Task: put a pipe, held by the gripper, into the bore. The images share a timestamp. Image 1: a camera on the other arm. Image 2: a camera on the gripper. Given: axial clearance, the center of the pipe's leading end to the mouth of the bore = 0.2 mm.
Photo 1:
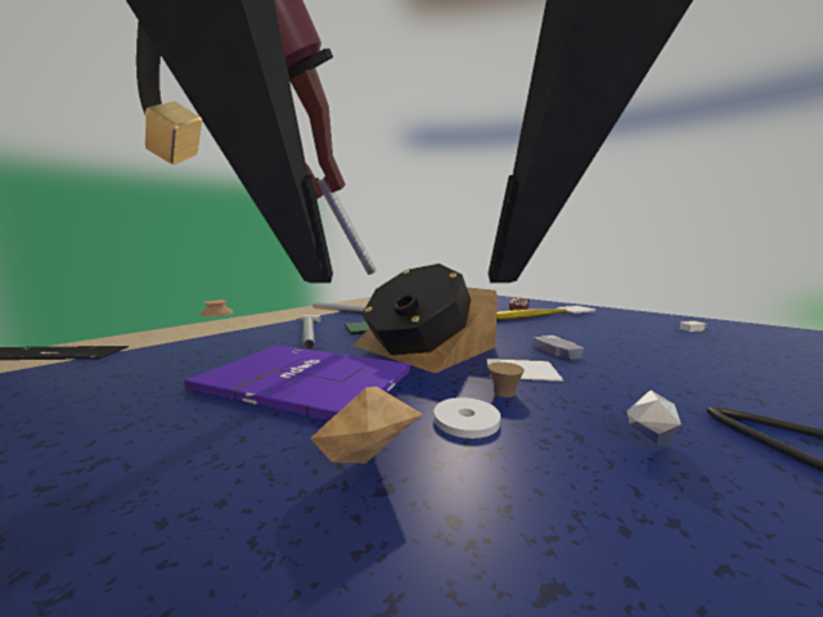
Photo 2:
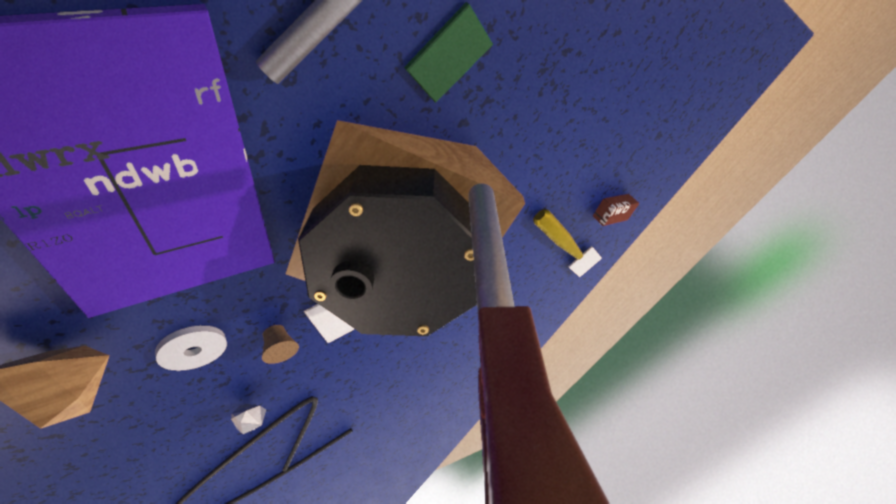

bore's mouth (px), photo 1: (404, 300)
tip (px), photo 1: (371, 271)
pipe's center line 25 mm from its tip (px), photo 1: (360, 250)
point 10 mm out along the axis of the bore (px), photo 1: (399, 291)
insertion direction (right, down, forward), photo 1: [0.37, 0.75, 0.55]
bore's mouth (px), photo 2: (350, 287)
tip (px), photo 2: (481, 194)
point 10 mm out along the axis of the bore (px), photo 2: (346, 301)
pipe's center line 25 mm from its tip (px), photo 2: (485, 227)
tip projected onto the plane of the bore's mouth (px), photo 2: (481, 194)
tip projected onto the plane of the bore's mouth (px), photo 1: (372, 272)
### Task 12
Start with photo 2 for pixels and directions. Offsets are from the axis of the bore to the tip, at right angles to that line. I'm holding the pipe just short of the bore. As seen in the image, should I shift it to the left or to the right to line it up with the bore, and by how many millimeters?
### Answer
To the left, 52 mm
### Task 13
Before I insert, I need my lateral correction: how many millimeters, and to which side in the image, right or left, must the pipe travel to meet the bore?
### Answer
52 mm, left
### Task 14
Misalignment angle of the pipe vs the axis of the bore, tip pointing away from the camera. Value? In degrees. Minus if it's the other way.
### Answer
+1
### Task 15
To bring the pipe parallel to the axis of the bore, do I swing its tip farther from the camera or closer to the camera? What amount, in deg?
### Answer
1 degree closer
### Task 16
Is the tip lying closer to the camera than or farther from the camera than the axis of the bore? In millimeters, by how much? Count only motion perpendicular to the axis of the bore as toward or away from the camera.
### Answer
59 mm closer
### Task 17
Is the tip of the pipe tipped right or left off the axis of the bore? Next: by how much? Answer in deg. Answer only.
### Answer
0 degrees
